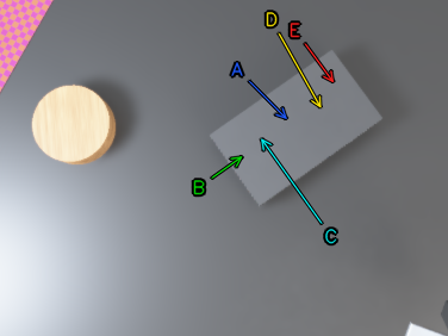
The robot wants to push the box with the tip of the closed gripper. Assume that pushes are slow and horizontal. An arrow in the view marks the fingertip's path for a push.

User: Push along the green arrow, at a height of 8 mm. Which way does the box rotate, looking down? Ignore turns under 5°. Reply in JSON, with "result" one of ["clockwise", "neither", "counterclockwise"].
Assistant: {"result": "neither"}
